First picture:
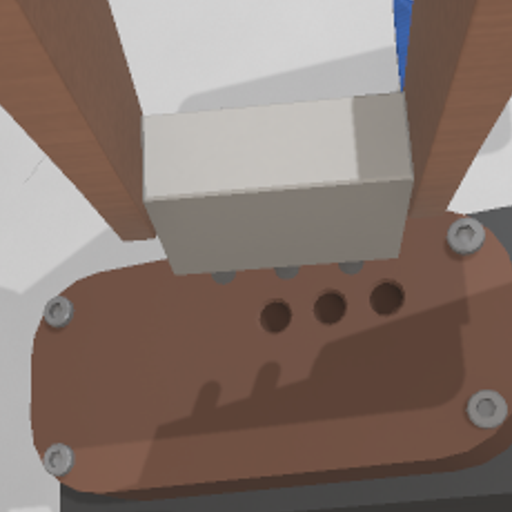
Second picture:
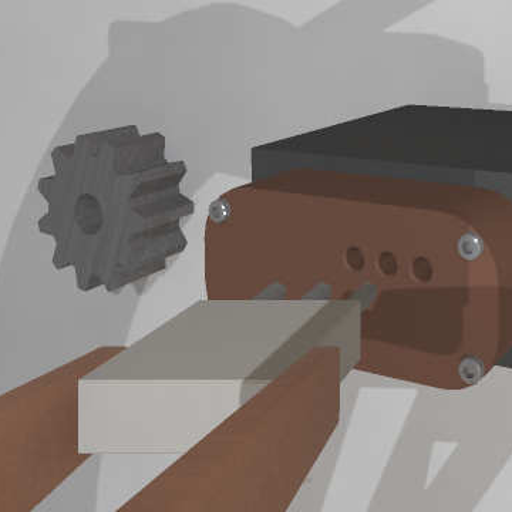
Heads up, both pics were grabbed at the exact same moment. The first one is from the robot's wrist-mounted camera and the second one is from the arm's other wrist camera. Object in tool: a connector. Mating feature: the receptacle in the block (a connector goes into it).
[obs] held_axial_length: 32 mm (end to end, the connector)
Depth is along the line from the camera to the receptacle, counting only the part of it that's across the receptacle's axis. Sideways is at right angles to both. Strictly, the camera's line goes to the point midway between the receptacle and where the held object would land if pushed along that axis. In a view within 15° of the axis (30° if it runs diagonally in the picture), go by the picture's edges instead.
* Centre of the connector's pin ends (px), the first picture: [286, 267]
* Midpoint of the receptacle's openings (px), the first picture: [328, 307]
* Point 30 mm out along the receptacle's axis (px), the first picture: [249, 234]
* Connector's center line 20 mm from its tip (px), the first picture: [279, 198]
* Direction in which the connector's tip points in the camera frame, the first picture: [0.10, 0.27, 0.96]
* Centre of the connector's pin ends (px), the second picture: [323, 291]
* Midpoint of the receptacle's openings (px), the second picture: [386, 264]
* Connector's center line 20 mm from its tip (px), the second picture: [244, 360]
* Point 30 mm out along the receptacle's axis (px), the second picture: [240, 354]
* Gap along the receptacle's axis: 14.1 mm
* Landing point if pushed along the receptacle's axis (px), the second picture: [381, 256]
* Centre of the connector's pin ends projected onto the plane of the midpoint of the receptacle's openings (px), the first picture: [319, 298]
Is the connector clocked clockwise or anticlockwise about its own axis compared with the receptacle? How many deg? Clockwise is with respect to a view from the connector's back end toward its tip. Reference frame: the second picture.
0.0 deg
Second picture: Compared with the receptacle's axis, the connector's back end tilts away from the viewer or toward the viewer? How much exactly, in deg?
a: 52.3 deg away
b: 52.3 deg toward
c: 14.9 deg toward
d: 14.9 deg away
c
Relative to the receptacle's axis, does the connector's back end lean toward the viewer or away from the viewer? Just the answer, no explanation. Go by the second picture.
Toward
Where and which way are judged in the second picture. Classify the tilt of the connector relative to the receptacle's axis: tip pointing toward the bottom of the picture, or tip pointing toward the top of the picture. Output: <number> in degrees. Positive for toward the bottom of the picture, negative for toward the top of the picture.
-7.9
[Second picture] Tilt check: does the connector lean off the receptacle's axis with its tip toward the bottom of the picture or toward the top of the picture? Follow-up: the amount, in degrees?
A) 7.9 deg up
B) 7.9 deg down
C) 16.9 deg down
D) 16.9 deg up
A
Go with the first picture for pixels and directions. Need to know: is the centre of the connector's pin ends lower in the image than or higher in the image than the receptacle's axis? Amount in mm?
1.4 mm higher
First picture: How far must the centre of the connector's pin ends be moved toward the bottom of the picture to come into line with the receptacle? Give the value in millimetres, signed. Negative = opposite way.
1.4
